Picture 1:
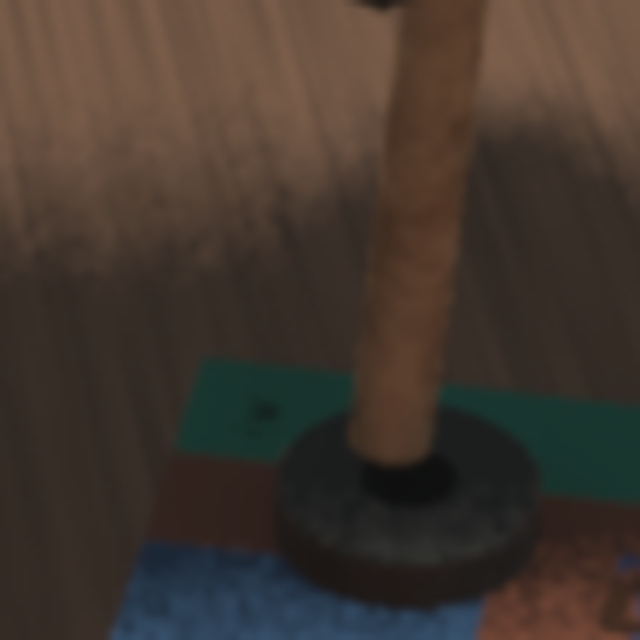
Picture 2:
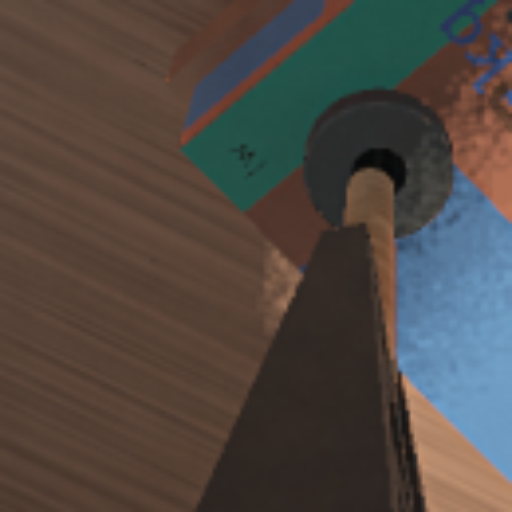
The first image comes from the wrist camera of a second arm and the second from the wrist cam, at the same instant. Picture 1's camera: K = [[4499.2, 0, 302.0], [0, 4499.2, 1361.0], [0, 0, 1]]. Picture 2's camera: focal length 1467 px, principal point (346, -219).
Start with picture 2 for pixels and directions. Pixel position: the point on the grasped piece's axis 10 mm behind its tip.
(369, 221)
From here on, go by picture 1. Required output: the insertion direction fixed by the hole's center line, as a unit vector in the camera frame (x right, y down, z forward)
[-0.01, 0.68, 0.74]
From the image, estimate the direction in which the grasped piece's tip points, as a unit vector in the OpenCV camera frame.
[-0.10, 0.74, 0.67]
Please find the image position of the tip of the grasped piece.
(389, 447)
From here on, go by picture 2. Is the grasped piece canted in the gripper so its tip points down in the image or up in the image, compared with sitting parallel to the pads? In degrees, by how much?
down, 7.0 degrees
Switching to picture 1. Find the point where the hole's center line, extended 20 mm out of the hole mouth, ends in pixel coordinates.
(417, 225)
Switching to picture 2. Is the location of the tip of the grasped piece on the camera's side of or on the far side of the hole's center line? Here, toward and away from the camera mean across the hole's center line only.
far side
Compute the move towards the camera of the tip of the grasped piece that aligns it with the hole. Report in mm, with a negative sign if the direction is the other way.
1.0
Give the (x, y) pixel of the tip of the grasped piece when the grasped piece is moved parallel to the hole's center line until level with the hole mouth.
(370, 181)
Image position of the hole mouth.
(378, 173)
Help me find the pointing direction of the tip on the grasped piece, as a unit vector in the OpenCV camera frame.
[0.03, -0.08, 1.00]
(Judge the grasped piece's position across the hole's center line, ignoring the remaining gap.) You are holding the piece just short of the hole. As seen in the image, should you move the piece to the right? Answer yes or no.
Yes
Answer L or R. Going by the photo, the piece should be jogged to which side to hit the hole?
R
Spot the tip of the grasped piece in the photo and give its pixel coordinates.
(370, 190)
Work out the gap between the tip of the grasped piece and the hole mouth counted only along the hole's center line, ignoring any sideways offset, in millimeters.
2.4 mm
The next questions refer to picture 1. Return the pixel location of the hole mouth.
(408, 477)
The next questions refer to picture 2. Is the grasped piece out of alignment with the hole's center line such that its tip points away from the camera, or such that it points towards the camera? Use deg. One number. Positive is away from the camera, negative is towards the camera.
7.0
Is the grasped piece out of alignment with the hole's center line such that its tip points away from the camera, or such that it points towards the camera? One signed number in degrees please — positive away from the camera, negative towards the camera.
7.0
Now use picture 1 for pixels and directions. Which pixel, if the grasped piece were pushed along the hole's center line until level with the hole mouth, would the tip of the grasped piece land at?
(388, 475)
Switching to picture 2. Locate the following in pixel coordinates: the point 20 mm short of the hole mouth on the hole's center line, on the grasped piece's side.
(381, 258)
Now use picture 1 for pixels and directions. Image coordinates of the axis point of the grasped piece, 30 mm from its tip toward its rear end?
(440, 35)
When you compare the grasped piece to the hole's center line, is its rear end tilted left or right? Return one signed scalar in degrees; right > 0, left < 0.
4.6
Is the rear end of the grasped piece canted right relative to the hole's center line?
yes
